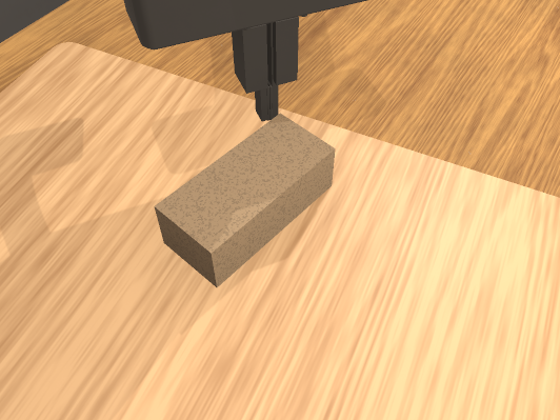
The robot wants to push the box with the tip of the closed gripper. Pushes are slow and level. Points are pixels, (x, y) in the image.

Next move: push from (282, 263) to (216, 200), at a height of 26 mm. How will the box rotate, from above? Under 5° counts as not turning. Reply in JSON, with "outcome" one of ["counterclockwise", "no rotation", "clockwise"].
{"outcome": "clockwise"}
